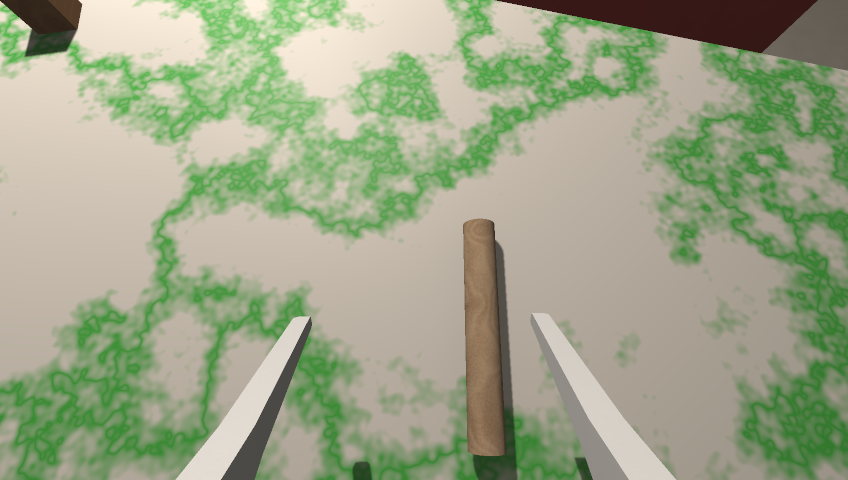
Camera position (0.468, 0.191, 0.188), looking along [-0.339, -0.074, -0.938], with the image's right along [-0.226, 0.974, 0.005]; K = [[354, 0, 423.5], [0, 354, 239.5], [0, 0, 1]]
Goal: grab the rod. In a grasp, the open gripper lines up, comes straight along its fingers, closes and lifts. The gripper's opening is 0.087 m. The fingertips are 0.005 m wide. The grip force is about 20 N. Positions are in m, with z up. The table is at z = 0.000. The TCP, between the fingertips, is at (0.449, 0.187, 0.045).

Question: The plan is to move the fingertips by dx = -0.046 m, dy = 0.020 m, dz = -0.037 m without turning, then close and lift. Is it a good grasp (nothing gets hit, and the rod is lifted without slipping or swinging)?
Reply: Yes

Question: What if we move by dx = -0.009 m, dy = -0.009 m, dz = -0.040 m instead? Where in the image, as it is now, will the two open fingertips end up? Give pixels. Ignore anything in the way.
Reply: (324, 309) and (493, 306)

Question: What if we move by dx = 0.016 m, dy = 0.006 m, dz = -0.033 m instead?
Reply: (333, 367) and (519, 364)
